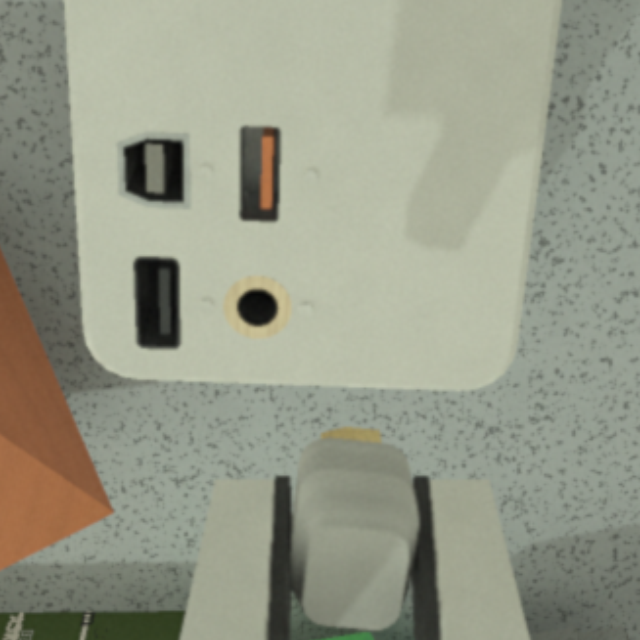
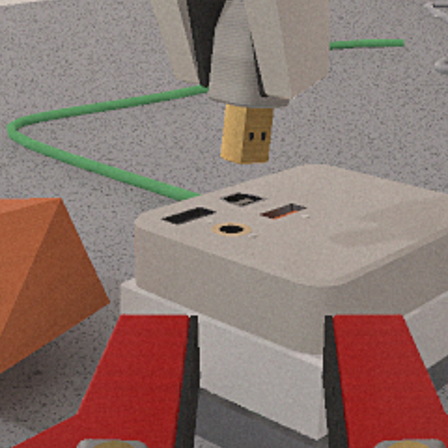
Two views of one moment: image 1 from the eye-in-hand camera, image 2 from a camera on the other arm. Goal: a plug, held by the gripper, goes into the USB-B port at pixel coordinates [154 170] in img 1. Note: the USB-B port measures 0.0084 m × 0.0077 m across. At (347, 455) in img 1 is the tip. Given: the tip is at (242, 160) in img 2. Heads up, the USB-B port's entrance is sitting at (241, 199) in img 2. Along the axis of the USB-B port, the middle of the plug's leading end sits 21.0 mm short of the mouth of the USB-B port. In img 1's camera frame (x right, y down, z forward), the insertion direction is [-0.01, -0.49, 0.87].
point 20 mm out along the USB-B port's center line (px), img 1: (134, 223)
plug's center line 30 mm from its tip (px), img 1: (354, 567)
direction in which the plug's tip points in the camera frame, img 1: [-0.02, -0.38, 0.93]
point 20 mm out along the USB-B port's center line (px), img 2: (243, 122)
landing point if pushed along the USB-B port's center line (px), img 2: (240, 254)
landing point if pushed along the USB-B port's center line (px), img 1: (344, 380)

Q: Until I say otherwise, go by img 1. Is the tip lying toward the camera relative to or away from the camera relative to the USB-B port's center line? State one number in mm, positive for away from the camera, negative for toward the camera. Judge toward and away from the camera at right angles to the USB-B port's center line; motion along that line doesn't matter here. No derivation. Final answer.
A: 27

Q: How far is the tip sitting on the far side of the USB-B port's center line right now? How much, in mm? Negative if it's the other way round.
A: 27

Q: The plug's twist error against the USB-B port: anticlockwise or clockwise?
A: The twist error is clockwise.

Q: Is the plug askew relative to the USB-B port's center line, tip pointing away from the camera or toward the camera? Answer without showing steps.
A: away

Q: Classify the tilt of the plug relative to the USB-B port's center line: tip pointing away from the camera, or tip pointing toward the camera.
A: away

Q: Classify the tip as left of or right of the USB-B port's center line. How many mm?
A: right, 29 mm

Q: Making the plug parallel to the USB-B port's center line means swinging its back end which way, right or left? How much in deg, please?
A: right, 1°
